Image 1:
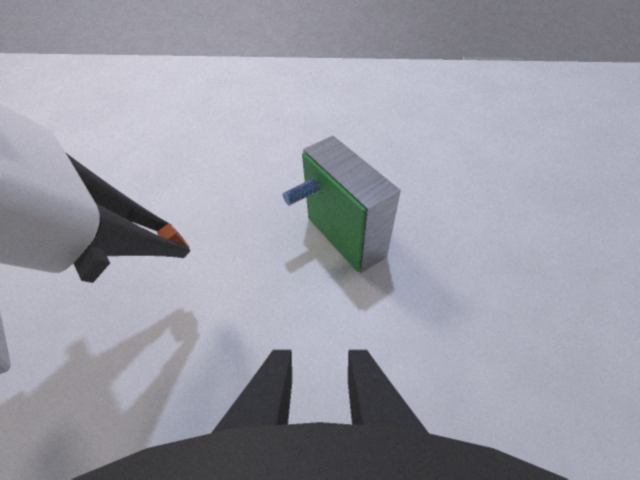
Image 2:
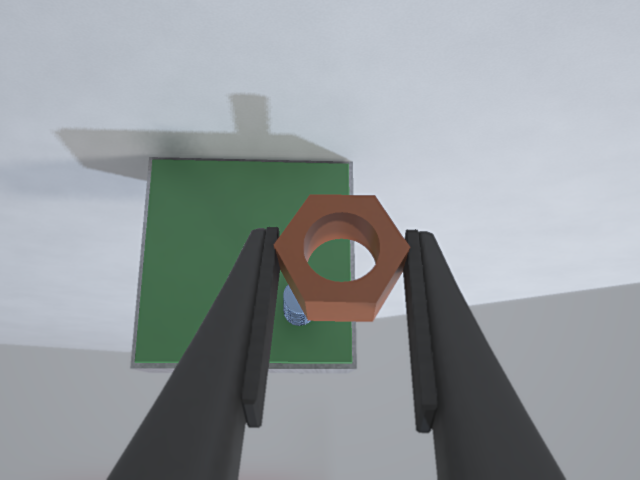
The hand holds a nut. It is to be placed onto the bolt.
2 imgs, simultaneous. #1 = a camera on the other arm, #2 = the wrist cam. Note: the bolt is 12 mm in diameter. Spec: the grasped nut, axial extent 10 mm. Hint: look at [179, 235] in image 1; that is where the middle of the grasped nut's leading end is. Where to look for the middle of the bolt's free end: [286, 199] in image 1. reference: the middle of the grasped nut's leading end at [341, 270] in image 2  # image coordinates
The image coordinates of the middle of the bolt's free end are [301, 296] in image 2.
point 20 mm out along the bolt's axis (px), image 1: [264, 210]
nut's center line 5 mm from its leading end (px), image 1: [173, 239]
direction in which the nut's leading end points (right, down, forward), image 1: [0.75, -0.61, 0.23]
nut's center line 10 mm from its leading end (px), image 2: [341, 246]
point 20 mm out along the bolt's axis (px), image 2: [303, 283]
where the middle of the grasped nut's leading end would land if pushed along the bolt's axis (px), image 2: [316, 329]
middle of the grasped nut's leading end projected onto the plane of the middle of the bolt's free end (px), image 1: [281, 186]

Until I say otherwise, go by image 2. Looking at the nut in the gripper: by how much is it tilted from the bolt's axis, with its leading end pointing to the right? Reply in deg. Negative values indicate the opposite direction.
5

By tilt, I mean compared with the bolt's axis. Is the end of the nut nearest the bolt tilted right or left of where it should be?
right

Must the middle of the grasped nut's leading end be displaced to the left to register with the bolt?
yes

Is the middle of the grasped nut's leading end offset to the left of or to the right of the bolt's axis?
right

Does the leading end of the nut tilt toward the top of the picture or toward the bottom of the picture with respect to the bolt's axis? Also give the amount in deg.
down, 9°

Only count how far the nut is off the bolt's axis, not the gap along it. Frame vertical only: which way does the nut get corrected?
Toward the top

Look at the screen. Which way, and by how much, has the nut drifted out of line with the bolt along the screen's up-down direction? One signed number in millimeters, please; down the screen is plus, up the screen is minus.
+11 mm
